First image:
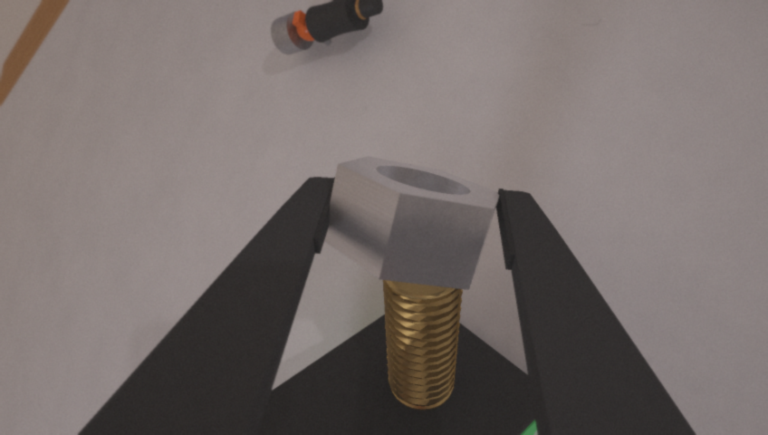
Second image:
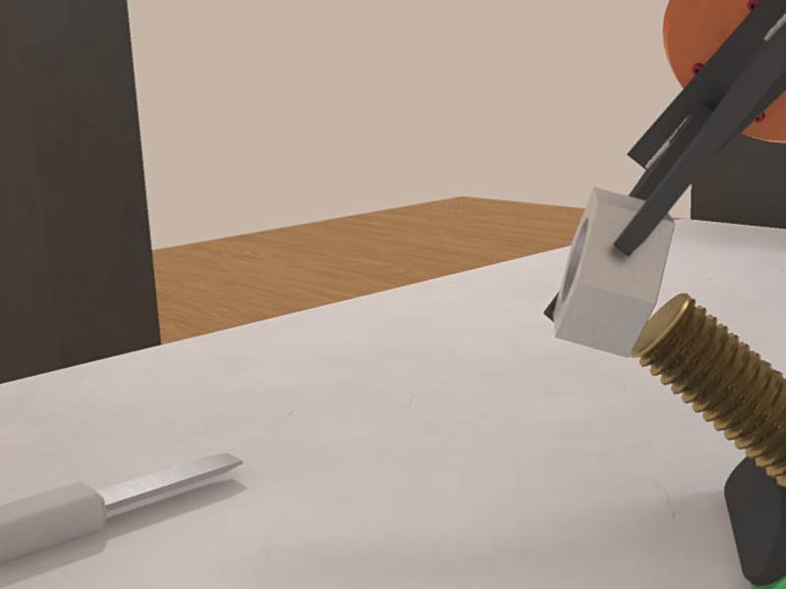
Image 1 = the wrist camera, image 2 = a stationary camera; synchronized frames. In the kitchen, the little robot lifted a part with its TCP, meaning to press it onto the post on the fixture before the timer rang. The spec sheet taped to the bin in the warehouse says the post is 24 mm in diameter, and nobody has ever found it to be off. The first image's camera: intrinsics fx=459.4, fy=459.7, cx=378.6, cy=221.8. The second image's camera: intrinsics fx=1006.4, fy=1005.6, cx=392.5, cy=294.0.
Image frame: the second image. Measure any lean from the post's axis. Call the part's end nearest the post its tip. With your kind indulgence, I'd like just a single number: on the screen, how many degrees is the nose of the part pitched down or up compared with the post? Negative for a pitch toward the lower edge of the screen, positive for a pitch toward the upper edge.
+24.8°

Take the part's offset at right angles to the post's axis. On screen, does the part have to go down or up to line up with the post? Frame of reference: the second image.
Down

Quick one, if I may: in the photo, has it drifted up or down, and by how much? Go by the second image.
Up, 7.0 mm

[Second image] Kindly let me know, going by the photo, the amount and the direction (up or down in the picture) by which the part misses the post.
Up, 7.0 mm

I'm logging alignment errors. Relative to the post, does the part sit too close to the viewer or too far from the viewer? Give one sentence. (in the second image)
It sits too close to the viewer.

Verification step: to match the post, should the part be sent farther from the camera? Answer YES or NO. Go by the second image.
YES
